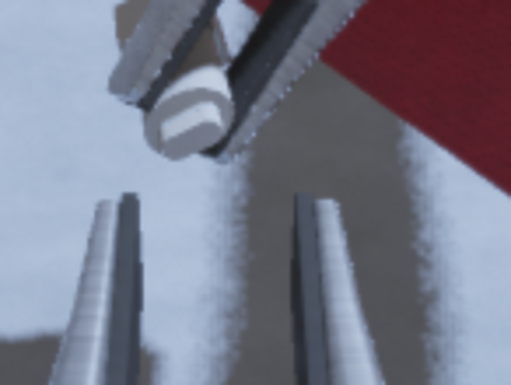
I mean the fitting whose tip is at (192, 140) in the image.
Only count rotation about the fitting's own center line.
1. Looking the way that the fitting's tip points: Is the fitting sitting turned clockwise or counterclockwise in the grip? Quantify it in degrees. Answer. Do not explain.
24.7 deg counterclockwise
